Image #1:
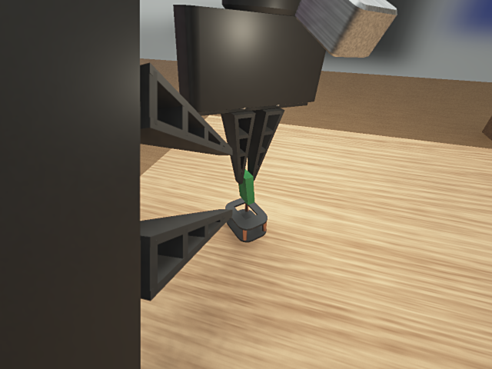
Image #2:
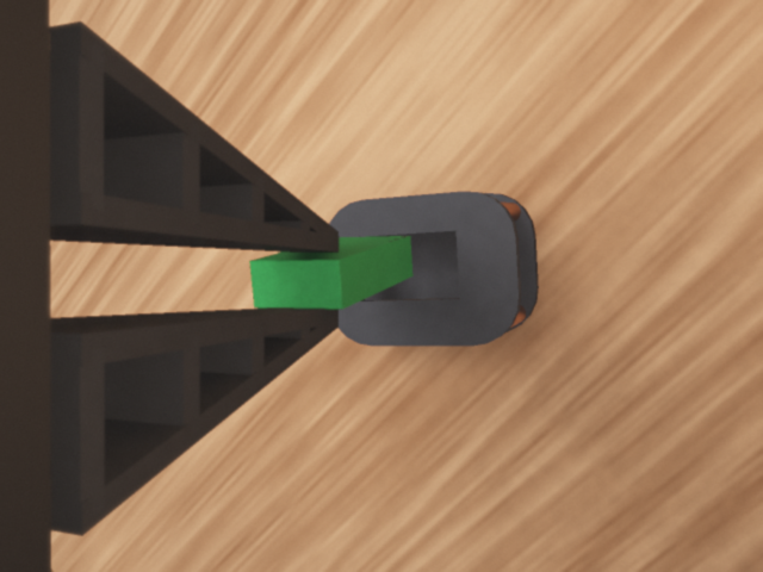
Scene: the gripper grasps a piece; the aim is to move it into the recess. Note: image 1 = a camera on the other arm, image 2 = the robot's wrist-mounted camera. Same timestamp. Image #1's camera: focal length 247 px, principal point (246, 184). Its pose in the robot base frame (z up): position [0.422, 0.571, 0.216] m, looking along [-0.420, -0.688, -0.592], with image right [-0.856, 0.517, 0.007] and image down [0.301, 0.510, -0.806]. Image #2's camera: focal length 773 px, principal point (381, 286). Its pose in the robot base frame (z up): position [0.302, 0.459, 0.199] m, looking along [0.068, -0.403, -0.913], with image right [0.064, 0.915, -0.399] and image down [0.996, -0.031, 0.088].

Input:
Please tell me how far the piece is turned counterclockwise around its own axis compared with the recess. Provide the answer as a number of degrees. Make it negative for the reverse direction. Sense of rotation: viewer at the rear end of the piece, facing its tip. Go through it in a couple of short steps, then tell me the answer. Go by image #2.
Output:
Across its tip, its midline runs from (371, 236) to (374, 276)
Matched to the recess, that would run from (370, 236) to (375, 276)
So it's rolled about 2° clockwise
Answer: -2

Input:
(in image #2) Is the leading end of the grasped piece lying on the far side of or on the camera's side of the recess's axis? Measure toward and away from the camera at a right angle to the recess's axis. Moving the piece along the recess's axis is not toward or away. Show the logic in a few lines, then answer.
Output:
Image #2: tip at (373, 256), recess at (406, 267)
Image #1: tip at (247, 199), recess at (245, 210)
Let g be the gap along the axis, d the offset away from image #2's camera, and s the offset downward in image #2
s ≈ -3.8 mm
In image #2 it looks 7.2 mm out along the axis: 0.37 g + 0.93 d + 0.02 s = 7.2
In image #1 it looks 13.0 mm out along the axis: 0.74 g + 0.54 d - 0.4 s = 13.0
Solving: g = 13.8 mm, d = 2.3 mm
Answer: Far side

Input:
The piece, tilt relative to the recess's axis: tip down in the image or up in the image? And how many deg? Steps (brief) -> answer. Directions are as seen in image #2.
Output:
Tip at (373, 256)
30 mm back along its center line: (311, 278)
If it were straight, that would be at (310, 264)
The difference has a component of 14.0 px down in the image
At about 5.1 px/mm, that's 14.0 / 5.1 = 2.7 mm
Its rear end leans asin(2.7 / 30) = 5° that way, so its tip points up in the image
Answer: Up, 5°

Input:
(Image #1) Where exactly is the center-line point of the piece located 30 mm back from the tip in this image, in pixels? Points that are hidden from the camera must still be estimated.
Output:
(245, 178)

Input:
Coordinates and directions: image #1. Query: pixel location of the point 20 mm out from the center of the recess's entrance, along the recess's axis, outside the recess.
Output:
(245, 197)

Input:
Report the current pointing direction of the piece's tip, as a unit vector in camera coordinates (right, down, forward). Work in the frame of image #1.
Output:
[0.07, 0.77, 0.63]

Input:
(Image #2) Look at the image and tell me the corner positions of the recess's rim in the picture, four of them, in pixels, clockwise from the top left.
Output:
(356, 237), (455, 230), (459, 298), (360, 301)

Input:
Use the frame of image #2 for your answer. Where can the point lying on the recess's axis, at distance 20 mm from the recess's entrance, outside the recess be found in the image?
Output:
(373, 273)

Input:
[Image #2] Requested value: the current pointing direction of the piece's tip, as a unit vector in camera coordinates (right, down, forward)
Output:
[0.39, -0.18, 0.90]

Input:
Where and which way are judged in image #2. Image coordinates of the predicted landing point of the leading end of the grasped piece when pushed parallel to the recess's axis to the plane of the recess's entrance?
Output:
(395, 253)

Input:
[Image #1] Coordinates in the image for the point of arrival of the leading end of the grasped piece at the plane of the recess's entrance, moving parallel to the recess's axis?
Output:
(247, 208)
